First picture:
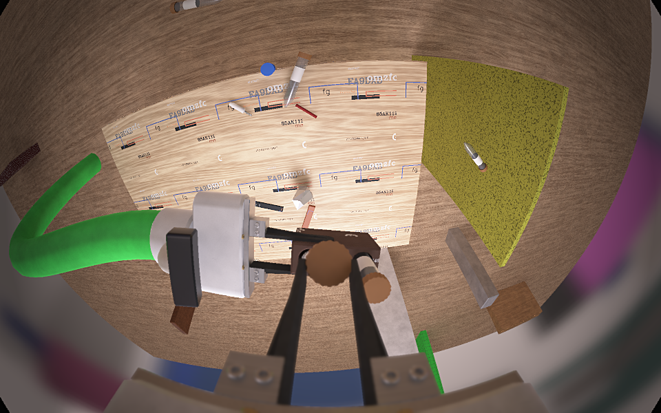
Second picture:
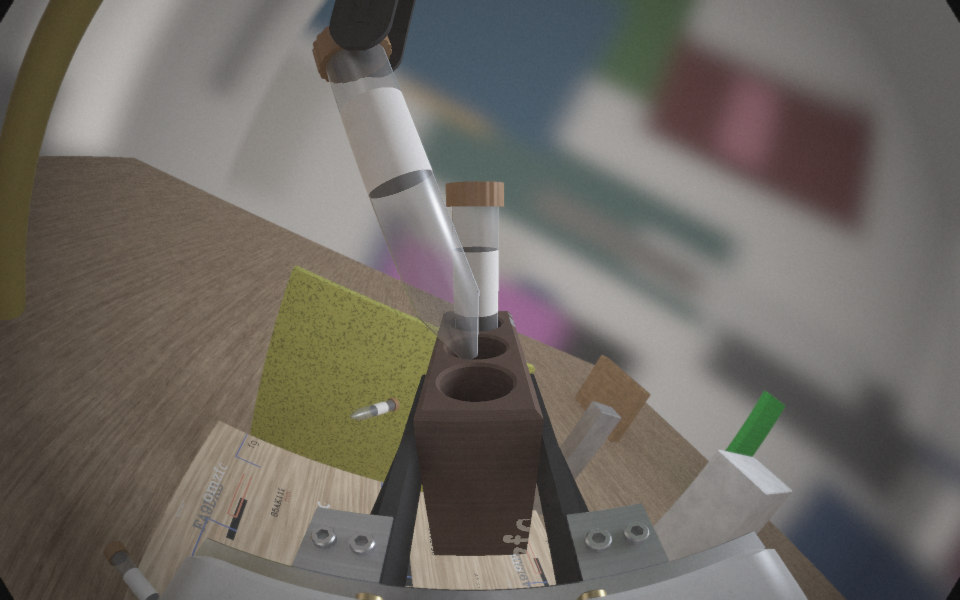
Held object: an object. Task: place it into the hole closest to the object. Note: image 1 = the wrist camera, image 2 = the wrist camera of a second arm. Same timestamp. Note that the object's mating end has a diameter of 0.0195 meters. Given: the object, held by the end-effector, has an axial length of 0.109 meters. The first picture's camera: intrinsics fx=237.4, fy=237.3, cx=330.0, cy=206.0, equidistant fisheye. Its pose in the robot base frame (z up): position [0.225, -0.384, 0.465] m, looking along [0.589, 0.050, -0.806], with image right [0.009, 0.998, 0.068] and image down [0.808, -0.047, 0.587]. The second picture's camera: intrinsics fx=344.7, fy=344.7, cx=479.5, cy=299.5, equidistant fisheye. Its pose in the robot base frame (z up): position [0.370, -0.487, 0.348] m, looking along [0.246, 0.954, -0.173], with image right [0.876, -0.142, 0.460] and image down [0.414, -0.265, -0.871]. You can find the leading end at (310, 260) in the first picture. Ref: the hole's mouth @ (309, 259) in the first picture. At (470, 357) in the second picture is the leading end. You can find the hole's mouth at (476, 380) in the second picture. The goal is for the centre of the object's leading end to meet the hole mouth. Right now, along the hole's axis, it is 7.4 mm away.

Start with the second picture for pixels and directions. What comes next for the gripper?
Tilt the object's back end 21° right and 6° closer to the camera, pivoting on its leading end. Shift the object 1.8 mm right. Then guide it straight in.
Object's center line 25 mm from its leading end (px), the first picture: (312, 261)
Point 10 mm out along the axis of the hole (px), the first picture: (309, 263)
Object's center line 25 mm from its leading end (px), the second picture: (437, 278)
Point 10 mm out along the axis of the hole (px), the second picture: (475, 350)
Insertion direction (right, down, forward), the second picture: [0.01, 0.96, 0.27]
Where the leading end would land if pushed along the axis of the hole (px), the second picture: (470, 379)
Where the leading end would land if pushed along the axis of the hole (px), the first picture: (310, 258)
